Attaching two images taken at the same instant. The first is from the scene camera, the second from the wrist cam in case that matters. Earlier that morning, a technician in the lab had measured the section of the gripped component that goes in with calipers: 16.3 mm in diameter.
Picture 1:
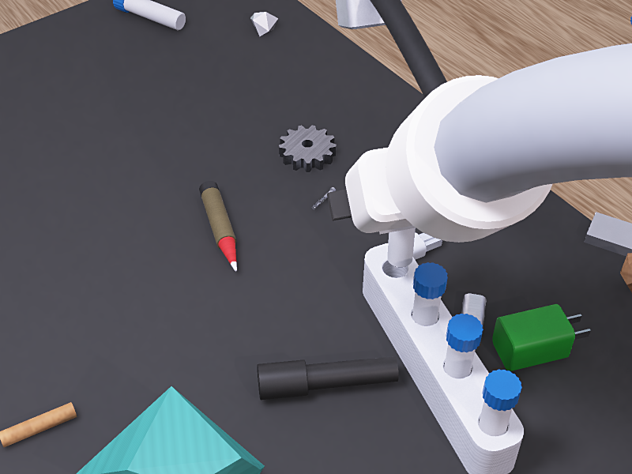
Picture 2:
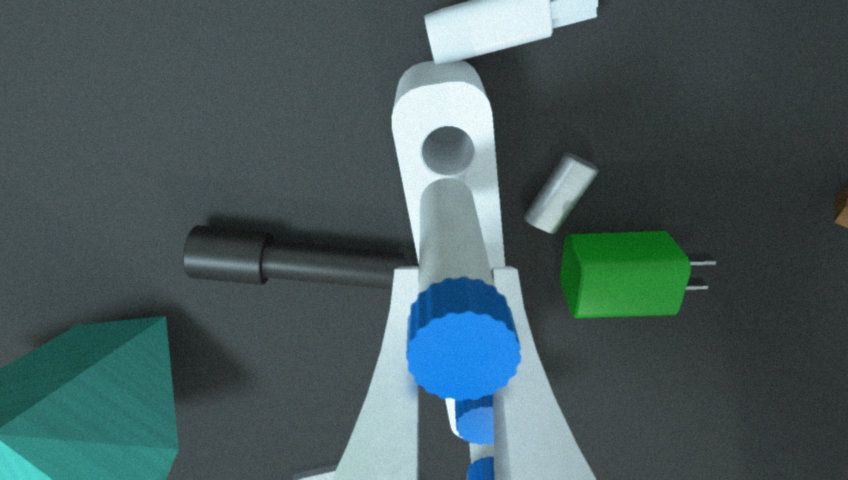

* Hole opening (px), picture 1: (395, 267)
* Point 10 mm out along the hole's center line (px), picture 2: (449, 164)
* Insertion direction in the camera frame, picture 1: [-0.01, 0.69, 0.73]

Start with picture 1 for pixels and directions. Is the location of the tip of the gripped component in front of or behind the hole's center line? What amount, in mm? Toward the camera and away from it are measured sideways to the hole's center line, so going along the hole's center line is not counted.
In front, 8.6 mm

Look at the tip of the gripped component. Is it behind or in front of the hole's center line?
In front
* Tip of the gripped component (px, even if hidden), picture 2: (446, 202)
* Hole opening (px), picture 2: (448, 152)
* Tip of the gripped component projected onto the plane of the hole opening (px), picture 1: (398, 277)
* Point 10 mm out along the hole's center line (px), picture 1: (396, 257)
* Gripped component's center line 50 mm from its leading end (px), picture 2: (456, 296)
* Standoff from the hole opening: 17.9 mm
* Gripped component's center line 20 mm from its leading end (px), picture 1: (401, 236)

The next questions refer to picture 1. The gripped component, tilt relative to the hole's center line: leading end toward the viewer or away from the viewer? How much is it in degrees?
Toward, 4°
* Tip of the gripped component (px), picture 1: (399, 259)
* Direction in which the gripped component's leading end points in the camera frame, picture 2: [-0.01, -0.46, 0.89]
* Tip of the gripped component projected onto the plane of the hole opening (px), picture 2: (444, 177)
